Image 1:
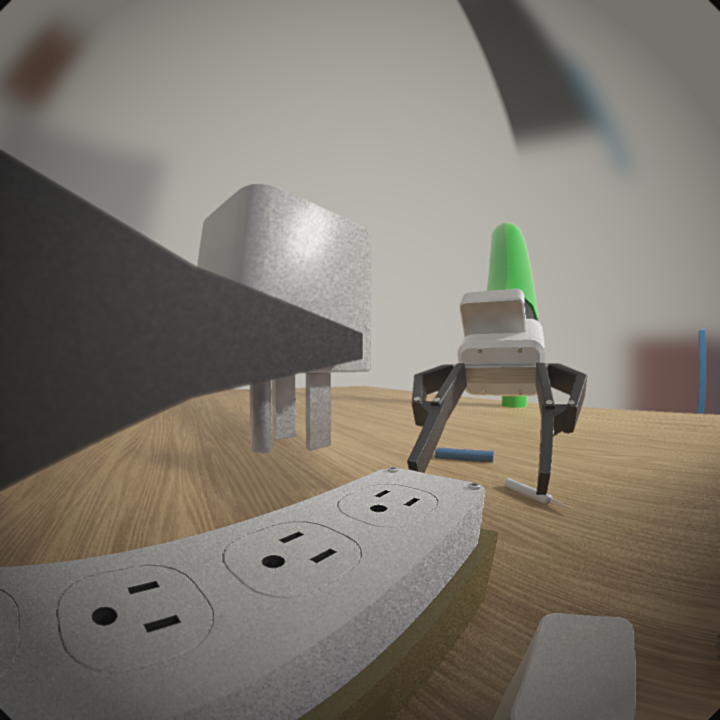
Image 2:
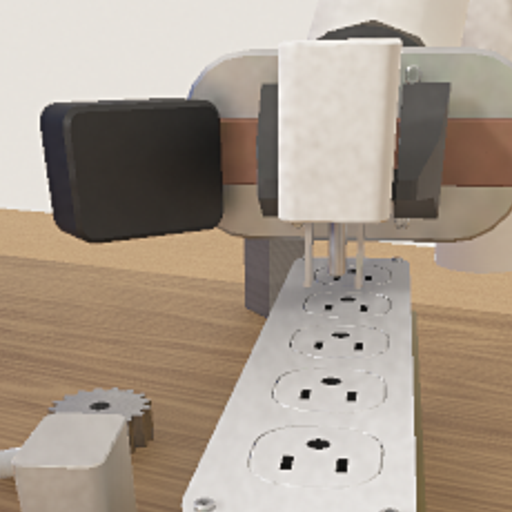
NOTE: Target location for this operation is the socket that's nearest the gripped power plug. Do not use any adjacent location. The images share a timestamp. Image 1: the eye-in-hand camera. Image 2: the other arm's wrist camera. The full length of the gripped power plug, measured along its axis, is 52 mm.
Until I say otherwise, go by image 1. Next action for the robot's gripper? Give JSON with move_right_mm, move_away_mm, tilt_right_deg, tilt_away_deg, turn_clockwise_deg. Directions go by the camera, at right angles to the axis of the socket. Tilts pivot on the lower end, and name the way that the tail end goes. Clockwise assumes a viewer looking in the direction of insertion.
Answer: {"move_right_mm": 0.2, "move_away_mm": -0.3, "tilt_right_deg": 0, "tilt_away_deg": 0, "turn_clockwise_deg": 0}
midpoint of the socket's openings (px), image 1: [291, 553]
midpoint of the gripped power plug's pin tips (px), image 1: [283, 446]
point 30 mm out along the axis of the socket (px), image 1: [284, 443]
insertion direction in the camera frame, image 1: [-0.01, 1.00, -0.01]
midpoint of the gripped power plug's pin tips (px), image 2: [334, 280]
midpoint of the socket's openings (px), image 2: [329, 388]
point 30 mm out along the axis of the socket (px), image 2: [333, 277]
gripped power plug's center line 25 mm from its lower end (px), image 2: [338, 173]
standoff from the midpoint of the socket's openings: 29 mm
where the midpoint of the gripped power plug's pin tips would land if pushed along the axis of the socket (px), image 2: [331, 388]
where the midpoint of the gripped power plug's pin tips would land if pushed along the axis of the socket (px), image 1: [290, 552]
